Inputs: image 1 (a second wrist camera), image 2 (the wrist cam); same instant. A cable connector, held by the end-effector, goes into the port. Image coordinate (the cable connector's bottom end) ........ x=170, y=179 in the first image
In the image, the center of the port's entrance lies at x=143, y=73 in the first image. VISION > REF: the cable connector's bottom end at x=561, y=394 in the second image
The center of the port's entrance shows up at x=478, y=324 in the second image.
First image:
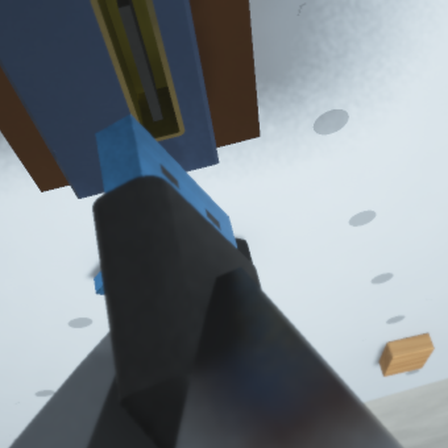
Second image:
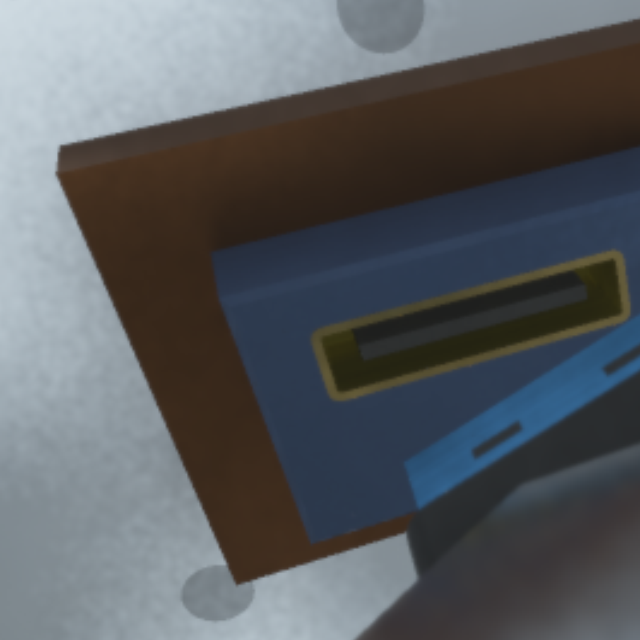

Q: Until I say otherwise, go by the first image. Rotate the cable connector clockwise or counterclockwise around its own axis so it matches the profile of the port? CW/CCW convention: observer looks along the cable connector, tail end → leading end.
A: clockwise
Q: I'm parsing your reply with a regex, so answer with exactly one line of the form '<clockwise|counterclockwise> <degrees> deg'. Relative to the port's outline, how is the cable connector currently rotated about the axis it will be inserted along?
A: counterclockwise 19 deg
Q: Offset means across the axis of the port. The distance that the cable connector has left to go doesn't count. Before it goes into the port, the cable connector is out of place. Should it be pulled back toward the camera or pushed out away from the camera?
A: Pulled back
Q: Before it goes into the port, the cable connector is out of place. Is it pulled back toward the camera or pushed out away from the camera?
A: Pushed out
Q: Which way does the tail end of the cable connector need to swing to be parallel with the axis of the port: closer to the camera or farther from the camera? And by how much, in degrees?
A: 2 deg farther
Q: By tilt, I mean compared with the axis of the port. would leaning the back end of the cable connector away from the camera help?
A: yes
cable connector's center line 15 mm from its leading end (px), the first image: x=189, y=265
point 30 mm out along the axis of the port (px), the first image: x=179, y=239
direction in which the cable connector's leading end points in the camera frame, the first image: [-0.19, -0.88, 0.44]
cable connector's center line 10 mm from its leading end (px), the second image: x=594, y=451
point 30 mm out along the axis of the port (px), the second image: x=570, y=478
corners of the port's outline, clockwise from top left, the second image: x=319, y=337, x=615, y=257, x=622, y=313, x=338, y=393
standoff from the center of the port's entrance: 17.9 mm
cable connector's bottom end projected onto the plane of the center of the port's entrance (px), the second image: x=507, y=313
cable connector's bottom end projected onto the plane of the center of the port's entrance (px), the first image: x=150, y=87
